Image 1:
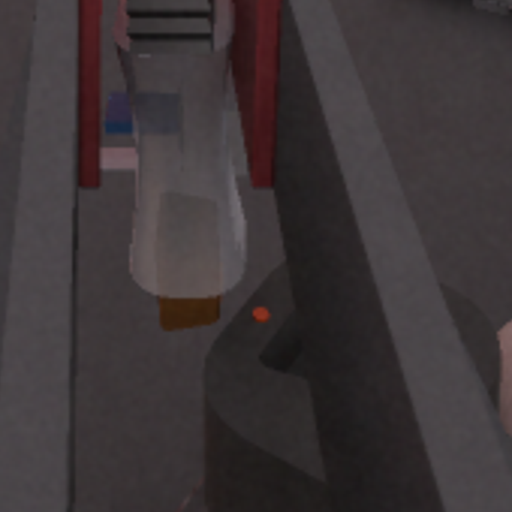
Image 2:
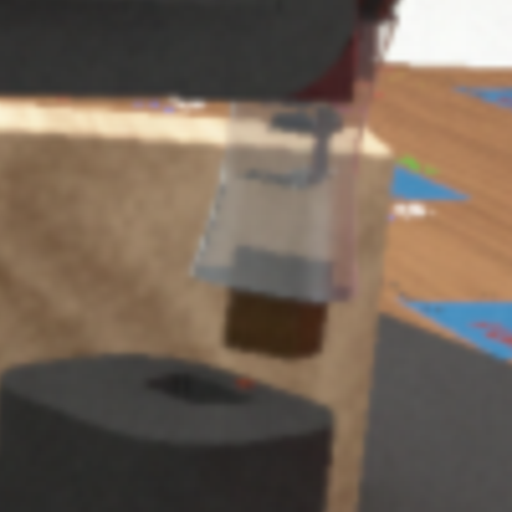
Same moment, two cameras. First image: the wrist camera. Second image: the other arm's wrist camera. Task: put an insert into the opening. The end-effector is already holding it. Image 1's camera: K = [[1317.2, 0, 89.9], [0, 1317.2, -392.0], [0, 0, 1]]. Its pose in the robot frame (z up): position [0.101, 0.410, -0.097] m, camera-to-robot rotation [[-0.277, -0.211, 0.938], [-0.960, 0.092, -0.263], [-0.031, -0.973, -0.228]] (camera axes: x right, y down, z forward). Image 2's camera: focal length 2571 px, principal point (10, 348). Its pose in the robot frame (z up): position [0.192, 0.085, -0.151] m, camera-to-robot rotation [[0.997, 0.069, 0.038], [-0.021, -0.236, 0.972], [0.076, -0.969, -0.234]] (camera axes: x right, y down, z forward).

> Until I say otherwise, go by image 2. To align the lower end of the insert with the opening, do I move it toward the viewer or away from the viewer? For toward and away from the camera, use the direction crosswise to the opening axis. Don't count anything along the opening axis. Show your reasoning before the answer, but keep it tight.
Image 2: tip at (265, 350), opening at (196, 390)
Image 1: tip at (191, 298), opening at (312, 341)
Let g be the gap along the axis, d the offset away from image 2's camera, and s the offset to the right in image 2
s ≈ 7.1 mm
In image 2 it looks 5.2 mm out along the axis: 0.97 g + 0.24 d = 5.2
In image 1 it looks -14.7 mm across the axis (right is positive): -0.95 d - 0.32 s = -14.7
Solving: g = 2.1 mm, d = 13.1 mm
So: toward
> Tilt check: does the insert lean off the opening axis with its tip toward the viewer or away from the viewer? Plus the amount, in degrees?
toward, 2°
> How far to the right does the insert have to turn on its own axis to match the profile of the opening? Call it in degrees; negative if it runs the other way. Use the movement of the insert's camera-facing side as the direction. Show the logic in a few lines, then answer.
Across its tip, its midline runs from (219, 341) to (312, 358)
Matched to the opening, that would run from (232, 339) to (299, 361)
So it's rolled about 30° to the right
So: -30
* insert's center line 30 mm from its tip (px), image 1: (178, 76)
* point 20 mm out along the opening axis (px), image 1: (314, 195)
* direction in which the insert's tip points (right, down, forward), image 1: [0.07, 0.98, 0.20]
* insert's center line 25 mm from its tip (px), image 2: (296, 129)
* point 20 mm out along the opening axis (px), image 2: (213, 207)
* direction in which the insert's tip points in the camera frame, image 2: [-0.11, 0.97, 0.21]
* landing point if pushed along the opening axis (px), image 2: (263, 368)
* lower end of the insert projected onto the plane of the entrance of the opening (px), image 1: (192, 313)
